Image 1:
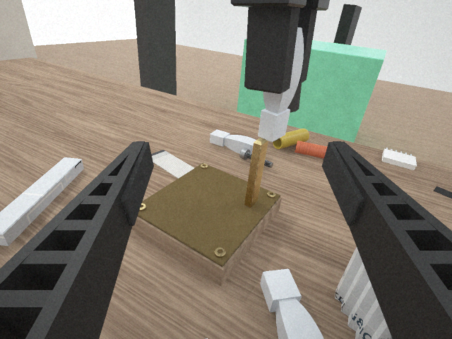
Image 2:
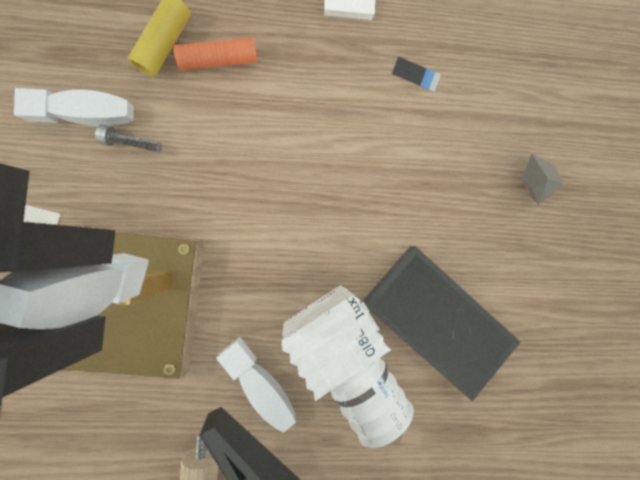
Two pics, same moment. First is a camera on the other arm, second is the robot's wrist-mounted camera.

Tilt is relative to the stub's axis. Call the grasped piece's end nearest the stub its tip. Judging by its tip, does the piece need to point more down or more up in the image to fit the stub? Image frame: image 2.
down
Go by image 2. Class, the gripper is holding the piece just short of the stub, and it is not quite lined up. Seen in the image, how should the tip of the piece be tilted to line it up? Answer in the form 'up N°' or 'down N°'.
down 2°
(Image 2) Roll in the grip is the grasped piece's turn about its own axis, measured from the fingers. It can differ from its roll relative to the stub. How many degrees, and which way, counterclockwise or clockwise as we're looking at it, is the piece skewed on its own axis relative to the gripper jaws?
10 degrees clockwise
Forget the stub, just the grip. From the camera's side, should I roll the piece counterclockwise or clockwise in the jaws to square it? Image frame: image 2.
counterclockwise
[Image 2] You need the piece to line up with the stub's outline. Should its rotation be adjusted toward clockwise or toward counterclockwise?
It should be adjusted toward counterclockwise.
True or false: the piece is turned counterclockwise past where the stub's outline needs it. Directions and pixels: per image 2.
False
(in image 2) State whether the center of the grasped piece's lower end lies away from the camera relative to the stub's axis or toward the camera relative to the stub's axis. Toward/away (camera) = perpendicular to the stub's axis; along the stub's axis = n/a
Toward
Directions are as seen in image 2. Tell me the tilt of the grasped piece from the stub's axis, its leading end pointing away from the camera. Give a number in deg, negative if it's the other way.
-1
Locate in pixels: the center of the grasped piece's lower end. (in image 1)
(271, 135)
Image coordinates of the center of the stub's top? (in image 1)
(261, 139)
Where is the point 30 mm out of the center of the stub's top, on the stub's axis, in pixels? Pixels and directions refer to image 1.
(269, 89)
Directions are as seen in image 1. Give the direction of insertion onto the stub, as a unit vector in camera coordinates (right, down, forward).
[-0.08, 0.85, 0.52]
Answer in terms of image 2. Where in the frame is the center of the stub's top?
(122, 292)
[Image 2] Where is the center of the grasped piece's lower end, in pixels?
(131, 274)
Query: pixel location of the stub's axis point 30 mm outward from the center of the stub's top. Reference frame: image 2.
(75, 306)
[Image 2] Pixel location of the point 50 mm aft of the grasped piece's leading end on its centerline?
(39, 297)
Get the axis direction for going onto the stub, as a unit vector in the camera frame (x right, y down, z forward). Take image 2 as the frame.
[-0.08, 0.01, 1.00]
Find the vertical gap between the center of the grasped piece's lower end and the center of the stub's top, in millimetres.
0.4 mm
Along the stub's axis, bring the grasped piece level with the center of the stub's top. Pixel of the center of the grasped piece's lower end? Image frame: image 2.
(131, 274)
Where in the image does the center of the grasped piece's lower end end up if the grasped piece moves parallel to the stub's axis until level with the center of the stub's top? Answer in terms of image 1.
(271, 136)
